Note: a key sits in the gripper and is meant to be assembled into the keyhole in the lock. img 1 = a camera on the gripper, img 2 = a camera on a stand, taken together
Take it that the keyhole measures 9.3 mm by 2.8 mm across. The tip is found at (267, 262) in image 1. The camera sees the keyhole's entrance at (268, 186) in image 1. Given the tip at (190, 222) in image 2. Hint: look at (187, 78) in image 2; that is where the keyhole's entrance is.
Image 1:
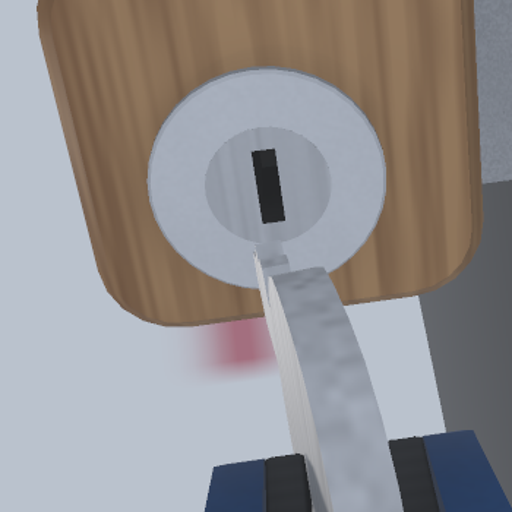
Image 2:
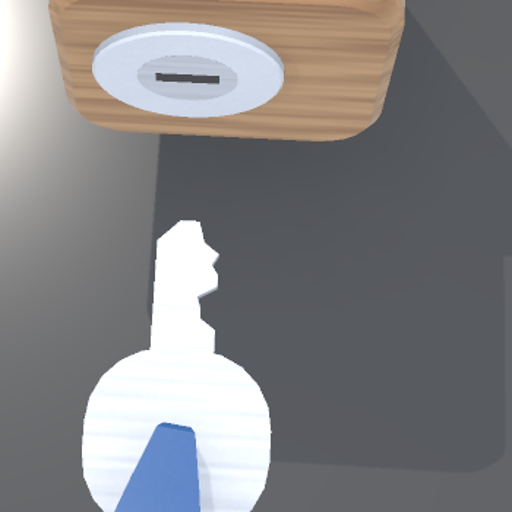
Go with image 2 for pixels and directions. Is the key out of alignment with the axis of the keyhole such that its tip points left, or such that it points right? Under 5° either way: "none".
none
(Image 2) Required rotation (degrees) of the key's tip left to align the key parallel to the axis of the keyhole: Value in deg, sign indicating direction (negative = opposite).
0
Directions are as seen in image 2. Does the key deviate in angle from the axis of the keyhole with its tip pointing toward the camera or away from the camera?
toward
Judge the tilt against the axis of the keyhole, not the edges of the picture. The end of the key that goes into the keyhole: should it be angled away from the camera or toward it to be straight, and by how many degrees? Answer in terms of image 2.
Away from the camera, 8°
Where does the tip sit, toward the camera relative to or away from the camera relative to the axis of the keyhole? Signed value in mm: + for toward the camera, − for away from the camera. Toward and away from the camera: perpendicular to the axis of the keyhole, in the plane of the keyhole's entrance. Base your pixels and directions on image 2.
0
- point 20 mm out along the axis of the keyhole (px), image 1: (270, 266)
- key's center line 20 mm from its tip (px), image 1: (305, 382)
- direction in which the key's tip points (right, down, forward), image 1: [-0.22, -0.38, 0.90]
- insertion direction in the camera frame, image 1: [-0.09, -0.41, 0.91]
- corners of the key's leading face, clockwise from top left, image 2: (180, 220), (199, 221), (199, 225), (181, 224)
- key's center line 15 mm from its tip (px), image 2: (183, 327)
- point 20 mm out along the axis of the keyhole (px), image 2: (178, 205)
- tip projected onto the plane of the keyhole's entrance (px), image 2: (200, 78)
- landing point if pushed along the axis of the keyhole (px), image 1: (265, 172)
